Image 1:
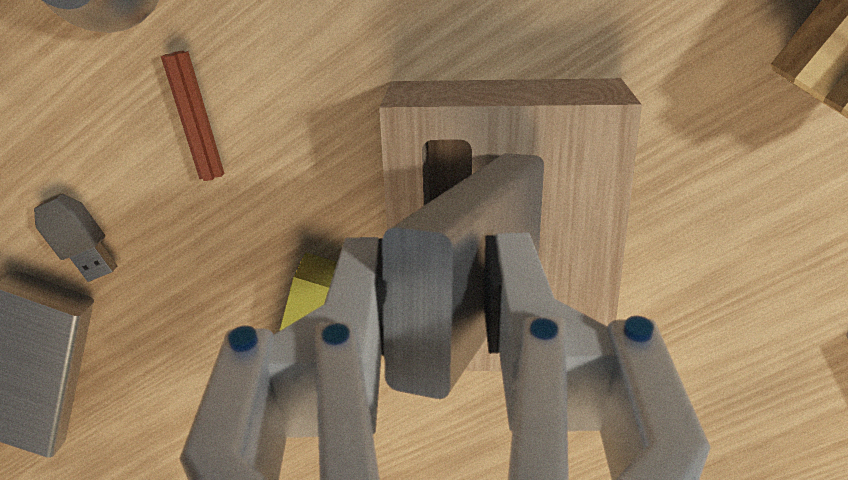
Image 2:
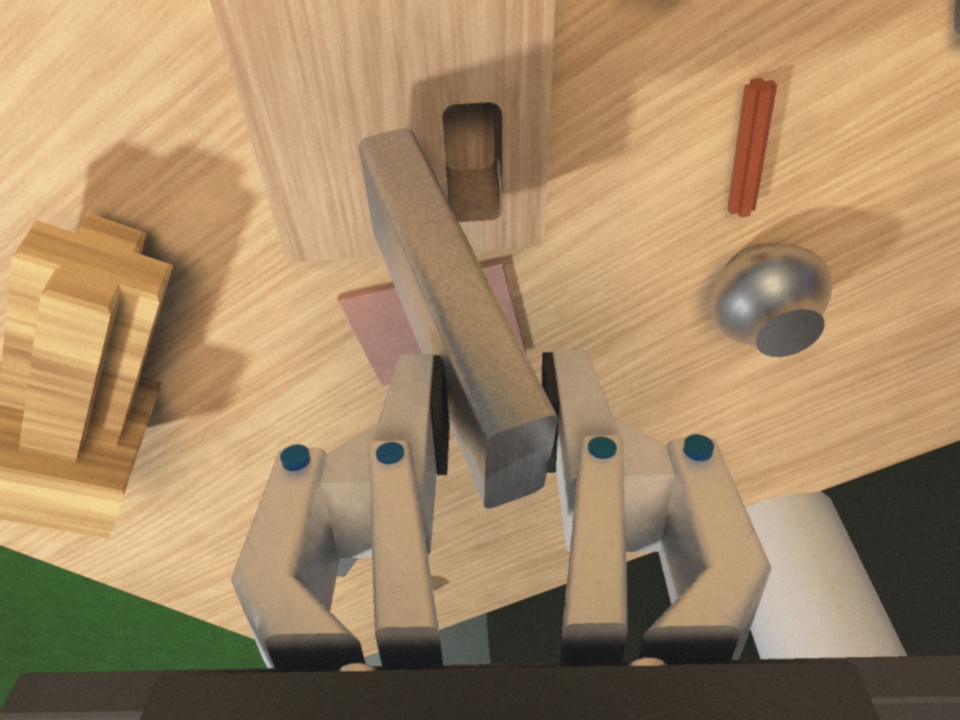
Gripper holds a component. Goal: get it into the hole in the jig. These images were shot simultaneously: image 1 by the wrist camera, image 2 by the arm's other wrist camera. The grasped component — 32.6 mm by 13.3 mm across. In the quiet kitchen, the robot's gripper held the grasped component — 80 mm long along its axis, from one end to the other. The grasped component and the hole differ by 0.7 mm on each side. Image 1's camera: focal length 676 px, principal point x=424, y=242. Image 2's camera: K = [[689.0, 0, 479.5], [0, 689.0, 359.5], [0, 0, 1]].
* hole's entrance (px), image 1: x=447, y=193
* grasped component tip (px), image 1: x=518, y=210
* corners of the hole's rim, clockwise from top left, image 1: x=421, y=139, x=471, y=139, x=471, y=243, x=424, y=243
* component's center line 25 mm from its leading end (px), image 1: x=495, y=234
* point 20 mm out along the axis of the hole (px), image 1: x=444, y=222
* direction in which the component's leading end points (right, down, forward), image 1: [0.35, -0.28, 0.89]
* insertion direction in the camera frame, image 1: [0.07, -0.46, 0.89]
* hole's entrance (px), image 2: x=474, y=166
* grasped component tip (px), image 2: x=392, y=187
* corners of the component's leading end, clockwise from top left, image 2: x=357, y=138, x=413, y=125, x=422, y=228, x=374, y=240
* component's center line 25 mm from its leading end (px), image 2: x=424, y=258
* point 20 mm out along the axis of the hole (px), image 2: x=479, y=210
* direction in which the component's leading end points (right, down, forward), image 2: [-0.36, -0.78, 0.52]
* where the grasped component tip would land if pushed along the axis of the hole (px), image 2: x=393, y=167
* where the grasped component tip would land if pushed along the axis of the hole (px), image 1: x=516, y=197
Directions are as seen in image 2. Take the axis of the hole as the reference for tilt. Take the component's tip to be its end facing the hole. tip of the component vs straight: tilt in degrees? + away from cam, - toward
-10°
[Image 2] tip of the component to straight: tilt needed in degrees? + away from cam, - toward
+10°
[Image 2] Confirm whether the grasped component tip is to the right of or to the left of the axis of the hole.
left
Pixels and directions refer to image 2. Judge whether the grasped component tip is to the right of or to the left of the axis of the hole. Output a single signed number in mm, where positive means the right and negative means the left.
-20.7
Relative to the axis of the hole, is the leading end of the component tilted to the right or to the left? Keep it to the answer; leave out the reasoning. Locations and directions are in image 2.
left
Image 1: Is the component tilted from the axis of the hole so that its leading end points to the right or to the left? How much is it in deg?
16° right
